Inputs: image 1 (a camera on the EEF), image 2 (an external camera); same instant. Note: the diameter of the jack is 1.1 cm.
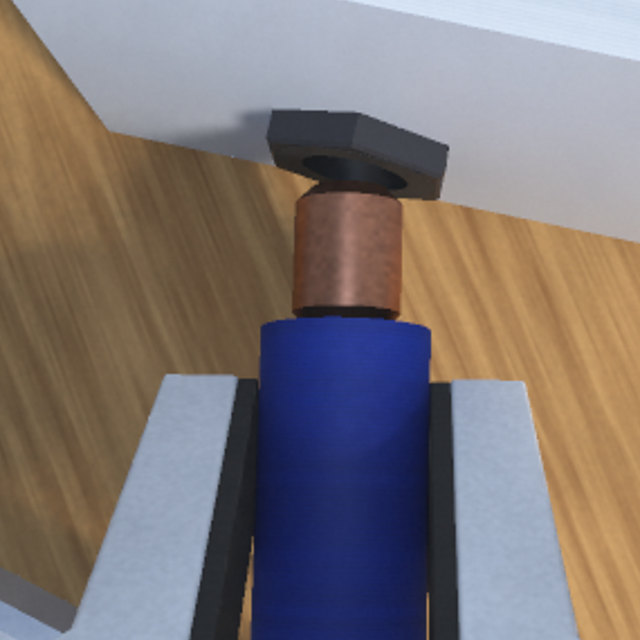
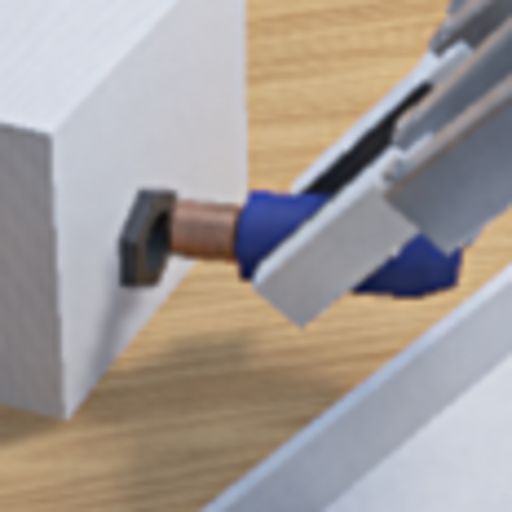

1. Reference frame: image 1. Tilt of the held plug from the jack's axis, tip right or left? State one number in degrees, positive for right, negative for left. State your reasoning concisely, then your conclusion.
Tip at [349, 189]
30 mm back along its center line: [342, 495]
If it were straight, that would be at [281, 488]
The difference has a component of 60.2 px right
At about 10.44 px/mm, that's 60.2 / 10.44 = 5.8 mm
Its tail end leans asin(5.8 / 30) = 11° that way, so its tip points left
=> -11
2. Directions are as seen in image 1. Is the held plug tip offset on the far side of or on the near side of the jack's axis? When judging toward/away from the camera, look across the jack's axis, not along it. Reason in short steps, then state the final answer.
Image 1: tip at [349, 189], jack at [354, 172]
Image 2: tip at [170, 227], jack at [157, 240]
Let g be the gap along the axis, d the offset away from image 1's camera, and s the offset to the right in image 1
s ≈ -0.2 mm
In image 1 it looks 1.7 mm out along the axis: 0.97 g + 0.23 d = 1.7
In image 2 it looks -2.7 mm across the axis (down is positive): 0.85 d - 0.53 s = -2.7
Solving: g = 2.5 mm, d = -3.3 mm
=> near side
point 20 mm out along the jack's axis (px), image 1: [311, 364]
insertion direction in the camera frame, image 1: [0.21, -0.97, 0.16]
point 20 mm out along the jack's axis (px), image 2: [260, 264]
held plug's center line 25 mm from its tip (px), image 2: [308, 242]
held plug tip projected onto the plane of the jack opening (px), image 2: [157, 224]
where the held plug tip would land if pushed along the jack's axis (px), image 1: [354, 165]
